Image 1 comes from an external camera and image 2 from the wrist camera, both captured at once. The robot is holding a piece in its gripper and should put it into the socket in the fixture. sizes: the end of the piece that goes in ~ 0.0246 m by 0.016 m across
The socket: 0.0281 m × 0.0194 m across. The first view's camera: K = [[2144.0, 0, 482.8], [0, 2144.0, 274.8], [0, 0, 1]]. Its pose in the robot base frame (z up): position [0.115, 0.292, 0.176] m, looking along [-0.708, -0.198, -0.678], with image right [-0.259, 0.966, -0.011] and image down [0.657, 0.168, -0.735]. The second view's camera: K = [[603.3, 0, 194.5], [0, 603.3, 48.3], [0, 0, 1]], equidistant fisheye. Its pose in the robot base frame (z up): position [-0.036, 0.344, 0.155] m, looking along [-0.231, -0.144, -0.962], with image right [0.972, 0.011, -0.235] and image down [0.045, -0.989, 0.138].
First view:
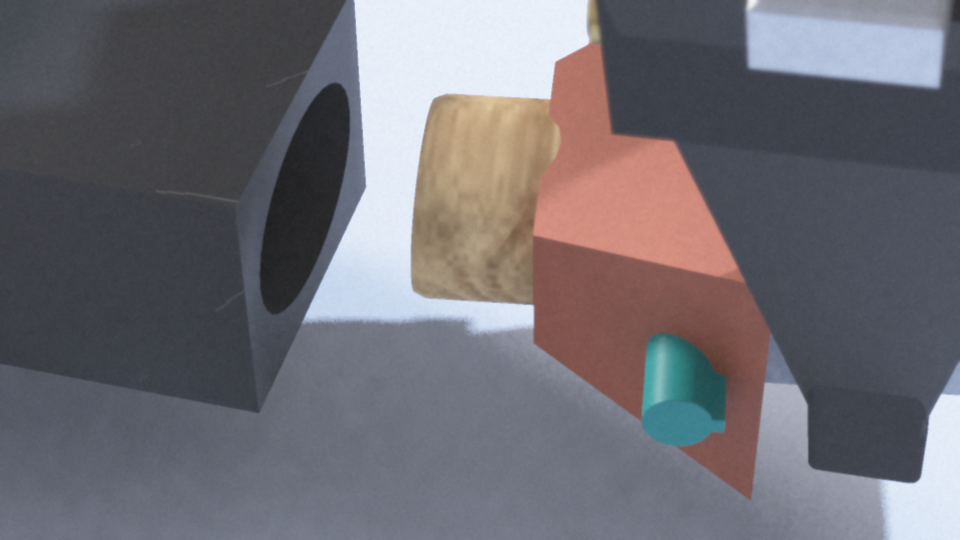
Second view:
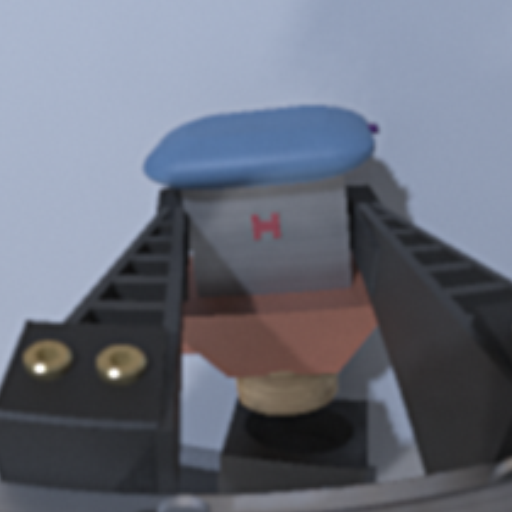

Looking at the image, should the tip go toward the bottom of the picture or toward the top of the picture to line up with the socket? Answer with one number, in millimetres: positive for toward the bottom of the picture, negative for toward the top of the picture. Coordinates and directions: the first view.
2.3
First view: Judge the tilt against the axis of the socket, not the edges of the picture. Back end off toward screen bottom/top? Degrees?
Toward screen top, 6°
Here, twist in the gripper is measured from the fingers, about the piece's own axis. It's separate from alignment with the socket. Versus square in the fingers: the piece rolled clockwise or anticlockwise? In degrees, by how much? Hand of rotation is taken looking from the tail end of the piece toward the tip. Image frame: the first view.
11 degrees clockwise
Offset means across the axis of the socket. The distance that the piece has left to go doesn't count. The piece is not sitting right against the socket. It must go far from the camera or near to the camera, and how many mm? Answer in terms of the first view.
Near to the camera, by 3.1 mm.
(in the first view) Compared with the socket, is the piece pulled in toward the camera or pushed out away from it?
Pushed out
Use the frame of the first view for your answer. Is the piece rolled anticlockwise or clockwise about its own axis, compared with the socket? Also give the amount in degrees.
3 degrees anticlockwise
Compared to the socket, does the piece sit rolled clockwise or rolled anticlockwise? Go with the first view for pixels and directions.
anticlockwise
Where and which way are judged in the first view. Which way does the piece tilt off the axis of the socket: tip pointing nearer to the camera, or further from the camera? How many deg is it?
7 degrees nearer
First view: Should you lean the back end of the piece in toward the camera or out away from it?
toward
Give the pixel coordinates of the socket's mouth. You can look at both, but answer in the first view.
(307, 196)
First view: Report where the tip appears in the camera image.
(425, 193)
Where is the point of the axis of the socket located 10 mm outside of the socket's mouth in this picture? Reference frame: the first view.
(403, 212)
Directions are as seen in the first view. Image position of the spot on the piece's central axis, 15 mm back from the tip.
(575, 202)
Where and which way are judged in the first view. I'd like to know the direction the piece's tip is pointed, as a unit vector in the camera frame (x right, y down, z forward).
[-0.99, -0.06, 0.09]
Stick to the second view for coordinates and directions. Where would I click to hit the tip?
(287, 394)
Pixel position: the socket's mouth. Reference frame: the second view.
(299, 427)
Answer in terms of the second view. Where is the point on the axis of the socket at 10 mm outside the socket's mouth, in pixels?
(302, 399)
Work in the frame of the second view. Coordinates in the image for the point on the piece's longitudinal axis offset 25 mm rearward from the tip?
(279, 311)
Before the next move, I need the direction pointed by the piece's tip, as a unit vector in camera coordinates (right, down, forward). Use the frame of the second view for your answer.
[0.14, 0.98, 0.11]
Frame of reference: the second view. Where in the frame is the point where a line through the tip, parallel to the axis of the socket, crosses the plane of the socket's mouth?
(284, 425)
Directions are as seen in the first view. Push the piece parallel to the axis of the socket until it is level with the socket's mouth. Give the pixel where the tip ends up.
(319, 175)
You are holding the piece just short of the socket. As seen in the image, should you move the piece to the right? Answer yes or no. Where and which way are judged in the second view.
Yes
